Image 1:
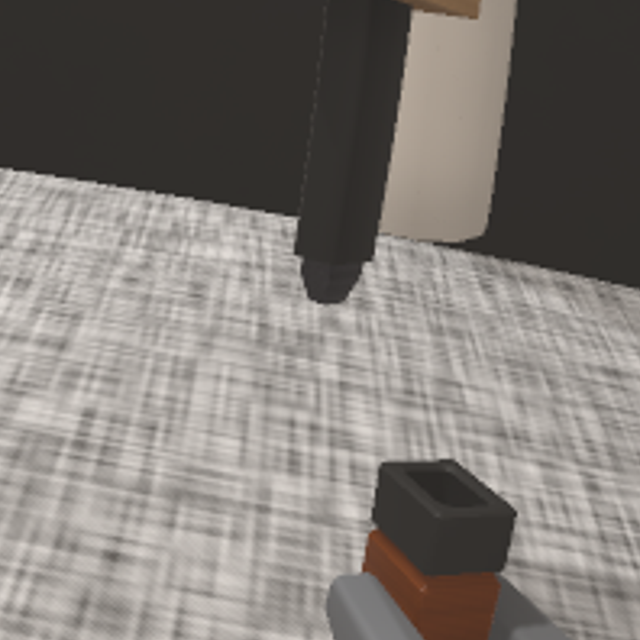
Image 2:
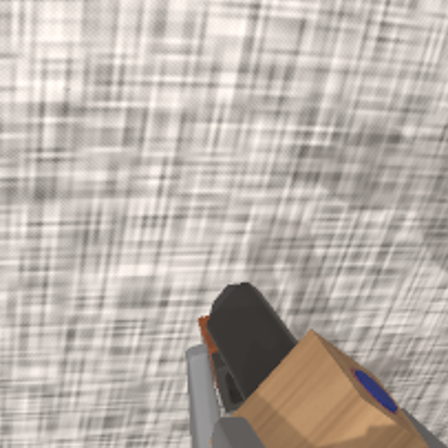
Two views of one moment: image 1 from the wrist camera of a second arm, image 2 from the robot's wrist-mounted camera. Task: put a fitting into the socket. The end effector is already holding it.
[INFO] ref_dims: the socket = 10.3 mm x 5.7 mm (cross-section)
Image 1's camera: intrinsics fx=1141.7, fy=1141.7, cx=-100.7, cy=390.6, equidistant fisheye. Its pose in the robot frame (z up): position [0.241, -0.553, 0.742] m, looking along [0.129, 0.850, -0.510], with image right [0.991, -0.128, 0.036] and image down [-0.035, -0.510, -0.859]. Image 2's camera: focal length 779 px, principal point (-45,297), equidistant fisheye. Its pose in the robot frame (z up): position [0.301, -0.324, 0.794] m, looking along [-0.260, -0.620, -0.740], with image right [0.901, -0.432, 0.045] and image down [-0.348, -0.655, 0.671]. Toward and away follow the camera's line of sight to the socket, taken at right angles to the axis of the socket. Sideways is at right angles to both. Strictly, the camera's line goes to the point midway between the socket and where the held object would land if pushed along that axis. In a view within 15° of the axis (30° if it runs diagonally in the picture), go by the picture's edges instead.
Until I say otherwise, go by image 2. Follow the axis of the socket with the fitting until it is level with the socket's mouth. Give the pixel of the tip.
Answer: (212,271)

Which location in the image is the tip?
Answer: (224,296)

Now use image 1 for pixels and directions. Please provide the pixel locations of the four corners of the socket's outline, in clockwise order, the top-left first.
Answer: (401,466), (448,464), (495,503), (446,505)

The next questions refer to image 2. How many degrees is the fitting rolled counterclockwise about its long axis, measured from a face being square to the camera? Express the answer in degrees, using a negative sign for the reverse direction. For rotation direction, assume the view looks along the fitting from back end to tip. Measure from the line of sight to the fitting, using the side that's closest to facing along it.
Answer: 19

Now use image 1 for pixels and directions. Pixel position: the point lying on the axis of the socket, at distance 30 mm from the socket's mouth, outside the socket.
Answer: (488,186)

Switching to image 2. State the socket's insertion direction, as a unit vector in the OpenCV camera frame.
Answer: [0.05, -0.51, 0.86]

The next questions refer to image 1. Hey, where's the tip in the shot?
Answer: (326,301)

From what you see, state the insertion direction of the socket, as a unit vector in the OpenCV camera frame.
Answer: [-0.01, 0.95, 0.31]

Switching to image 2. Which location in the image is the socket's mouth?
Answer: (240,386)

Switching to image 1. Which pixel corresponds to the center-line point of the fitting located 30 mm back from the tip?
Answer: (363,59)

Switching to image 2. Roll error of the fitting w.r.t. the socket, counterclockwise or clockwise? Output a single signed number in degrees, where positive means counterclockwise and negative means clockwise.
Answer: -53

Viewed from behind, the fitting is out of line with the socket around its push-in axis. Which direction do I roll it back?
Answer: Counterclockwise

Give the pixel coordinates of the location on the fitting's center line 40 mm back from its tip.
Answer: (300,417)

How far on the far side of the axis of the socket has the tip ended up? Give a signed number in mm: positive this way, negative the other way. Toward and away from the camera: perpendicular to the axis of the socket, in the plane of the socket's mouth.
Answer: -32.9

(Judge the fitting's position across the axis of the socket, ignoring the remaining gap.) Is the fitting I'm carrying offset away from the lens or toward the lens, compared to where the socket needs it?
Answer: It's offset toward the lens.

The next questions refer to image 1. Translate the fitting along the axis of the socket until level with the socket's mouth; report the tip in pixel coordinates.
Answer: (317,383)

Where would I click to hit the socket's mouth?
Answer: (447,484)

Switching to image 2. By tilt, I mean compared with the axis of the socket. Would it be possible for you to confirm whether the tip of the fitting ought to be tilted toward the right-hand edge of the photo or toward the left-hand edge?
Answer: It ought to be tilted toward the right-hand edge.

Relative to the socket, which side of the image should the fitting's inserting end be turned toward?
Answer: Right

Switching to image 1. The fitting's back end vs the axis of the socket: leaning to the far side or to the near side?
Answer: far side

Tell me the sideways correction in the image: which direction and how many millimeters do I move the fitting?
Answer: Right, 16.5 mm

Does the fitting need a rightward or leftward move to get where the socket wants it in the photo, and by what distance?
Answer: Rightward, 16.5 mm
